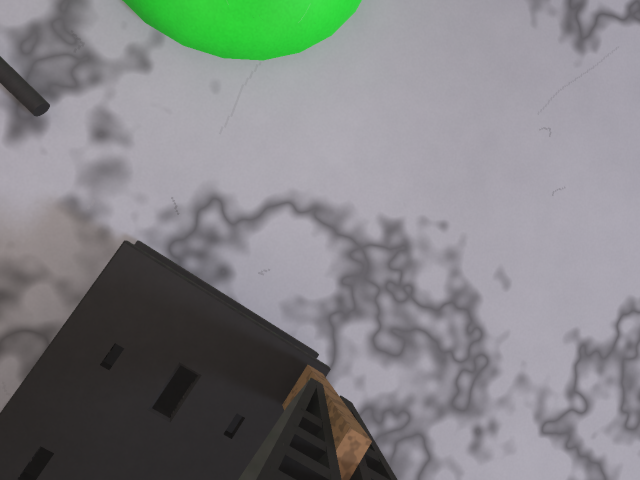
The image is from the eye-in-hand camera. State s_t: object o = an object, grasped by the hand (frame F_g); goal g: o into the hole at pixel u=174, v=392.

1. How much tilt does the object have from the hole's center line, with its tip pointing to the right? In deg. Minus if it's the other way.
0

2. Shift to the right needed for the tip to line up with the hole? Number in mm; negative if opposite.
-30

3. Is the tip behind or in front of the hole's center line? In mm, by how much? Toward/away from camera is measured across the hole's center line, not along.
Behind, 3 mm
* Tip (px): [302, 389]
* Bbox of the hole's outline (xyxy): [151, 365, 198, 419]
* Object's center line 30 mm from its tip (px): [332, 446]
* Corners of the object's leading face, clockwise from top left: [307, 364], [322, 373], [297, 413], [282, 404]
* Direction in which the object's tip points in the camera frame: [-0.21, 0.01, 0.98]
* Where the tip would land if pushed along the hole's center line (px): [301, 386]
